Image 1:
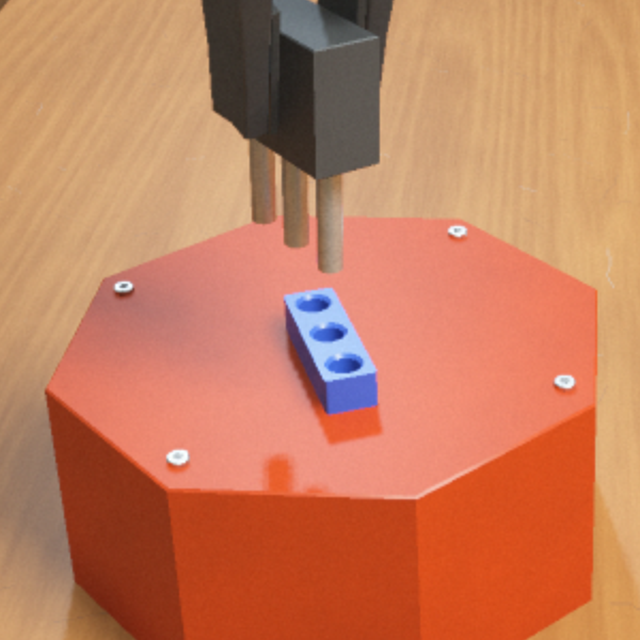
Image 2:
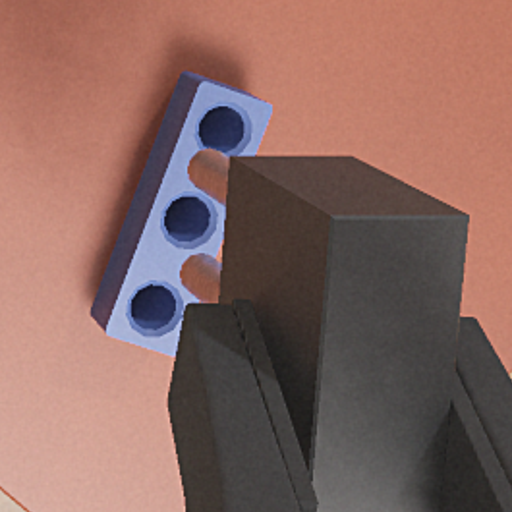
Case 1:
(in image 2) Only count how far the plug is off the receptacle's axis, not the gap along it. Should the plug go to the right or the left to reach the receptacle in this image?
The right
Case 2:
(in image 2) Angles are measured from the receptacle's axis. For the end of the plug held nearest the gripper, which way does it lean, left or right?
right
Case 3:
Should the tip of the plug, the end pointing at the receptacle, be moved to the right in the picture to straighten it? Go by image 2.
Yes
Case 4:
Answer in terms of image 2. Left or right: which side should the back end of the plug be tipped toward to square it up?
Left
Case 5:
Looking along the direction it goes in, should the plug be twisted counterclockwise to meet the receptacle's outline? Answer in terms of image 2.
No.
